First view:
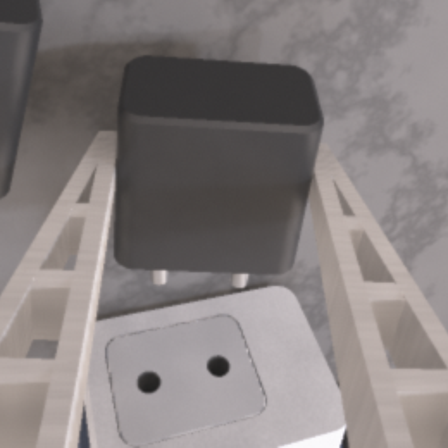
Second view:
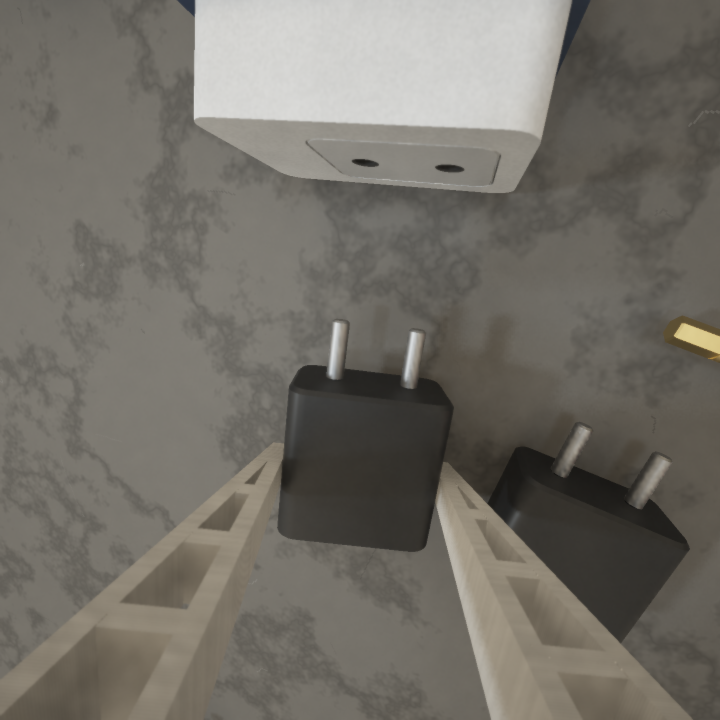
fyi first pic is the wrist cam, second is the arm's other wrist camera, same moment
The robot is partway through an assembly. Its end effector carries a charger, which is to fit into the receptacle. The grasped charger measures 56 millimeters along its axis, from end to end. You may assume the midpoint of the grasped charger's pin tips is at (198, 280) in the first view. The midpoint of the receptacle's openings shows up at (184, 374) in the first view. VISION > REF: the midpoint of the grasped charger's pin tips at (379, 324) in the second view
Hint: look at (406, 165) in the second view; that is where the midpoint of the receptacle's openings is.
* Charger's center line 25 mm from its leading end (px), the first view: (208, 202)
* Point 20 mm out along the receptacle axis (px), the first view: (189, 324)
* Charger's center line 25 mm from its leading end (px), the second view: (366, 418)
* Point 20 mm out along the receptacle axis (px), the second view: (393, 258)
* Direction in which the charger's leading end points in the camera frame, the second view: [0.13, -0.96, -0.25]
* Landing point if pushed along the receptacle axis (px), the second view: (402, 165)
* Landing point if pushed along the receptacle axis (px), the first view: (187, 373)

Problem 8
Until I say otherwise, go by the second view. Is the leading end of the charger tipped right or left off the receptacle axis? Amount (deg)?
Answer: 0.0°

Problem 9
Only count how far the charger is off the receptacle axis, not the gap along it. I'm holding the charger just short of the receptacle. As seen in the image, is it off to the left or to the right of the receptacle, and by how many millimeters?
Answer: To the left, 0.9 mm

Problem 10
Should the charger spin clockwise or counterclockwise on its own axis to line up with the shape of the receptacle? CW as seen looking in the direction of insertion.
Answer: Counterclockwise

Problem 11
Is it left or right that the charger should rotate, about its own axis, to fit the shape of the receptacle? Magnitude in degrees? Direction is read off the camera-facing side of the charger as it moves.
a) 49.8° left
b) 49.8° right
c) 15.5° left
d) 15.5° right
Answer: c

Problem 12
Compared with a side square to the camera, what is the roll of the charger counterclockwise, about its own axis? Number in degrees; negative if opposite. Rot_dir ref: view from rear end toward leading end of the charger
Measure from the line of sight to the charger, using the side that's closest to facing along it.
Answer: -4.2
